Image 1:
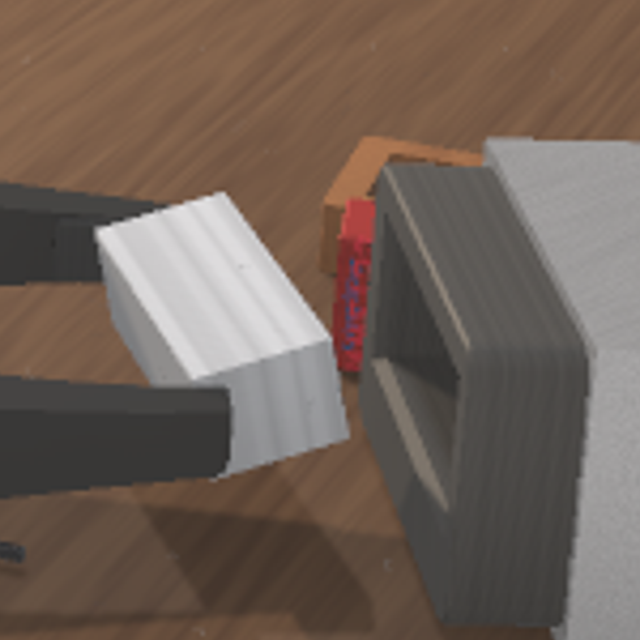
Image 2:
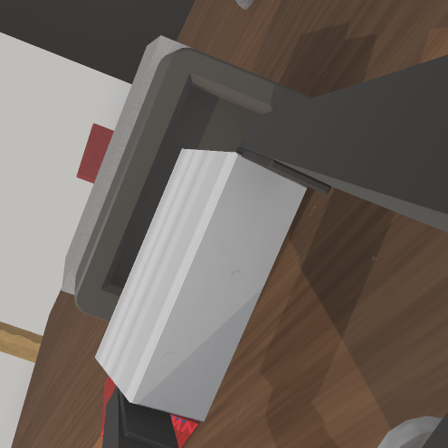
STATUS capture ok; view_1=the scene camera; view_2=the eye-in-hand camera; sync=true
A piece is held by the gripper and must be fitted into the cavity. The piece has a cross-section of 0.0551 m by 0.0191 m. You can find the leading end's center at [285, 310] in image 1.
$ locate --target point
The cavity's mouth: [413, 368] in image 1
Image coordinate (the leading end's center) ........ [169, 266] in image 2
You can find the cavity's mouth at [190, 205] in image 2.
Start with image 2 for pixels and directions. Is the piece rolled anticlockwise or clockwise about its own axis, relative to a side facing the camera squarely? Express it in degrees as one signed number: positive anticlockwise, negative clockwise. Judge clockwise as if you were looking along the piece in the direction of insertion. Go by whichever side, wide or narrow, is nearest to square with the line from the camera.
+7
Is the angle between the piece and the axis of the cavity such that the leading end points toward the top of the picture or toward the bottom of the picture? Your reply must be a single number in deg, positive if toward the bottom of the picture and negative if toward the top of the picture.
+4
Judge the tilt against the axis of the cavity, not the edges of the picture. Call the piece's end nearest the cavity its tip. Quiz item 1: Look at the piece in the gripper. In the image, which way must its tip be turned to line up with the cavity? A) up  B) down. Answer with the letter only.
A
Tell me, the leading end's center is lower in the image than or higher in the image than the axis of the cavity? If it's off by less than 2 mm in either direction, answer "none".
Lower
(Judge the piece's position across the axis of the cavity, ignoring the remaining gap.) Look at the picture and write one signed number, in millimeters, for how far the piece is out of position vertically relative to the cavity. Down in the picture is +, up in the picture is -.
+12 mm
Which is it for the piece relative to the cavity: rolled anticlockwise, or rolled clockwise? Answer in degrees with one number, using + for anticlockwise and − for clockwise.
-3
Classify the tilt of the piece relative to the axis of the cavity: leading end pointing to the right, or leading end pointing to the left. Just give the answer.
Left
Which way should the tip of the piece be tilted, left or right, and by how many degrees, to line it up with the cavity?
Right, 17 degrees
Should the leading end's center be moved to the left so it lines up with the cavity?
No
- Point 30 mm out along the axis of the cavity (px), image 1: [233, 365]
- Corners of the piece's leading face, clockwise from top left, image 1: [224, 191], [332, 337], [350, 438], [242, 286]
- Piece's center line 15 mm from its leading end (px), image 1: [201, 335]
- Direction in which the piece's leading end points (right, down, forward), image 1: [0.96, -0.26, 0.14]
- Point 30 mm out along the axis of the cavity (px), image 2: [215, 232]
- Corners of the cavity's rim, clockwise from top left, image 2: [193, 82], [278, 116], [186, 313], [109, 286]
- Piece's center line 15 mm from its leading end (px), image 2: [198, 282]
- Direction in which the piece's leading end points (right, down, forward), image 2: [-0.29, -0.20, 0.93]
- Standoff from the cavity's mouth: 19 mm
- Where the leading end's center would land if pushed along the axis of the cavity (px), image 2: [159, 245]
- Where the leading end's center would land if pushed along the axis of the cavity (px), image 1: [399, 313]
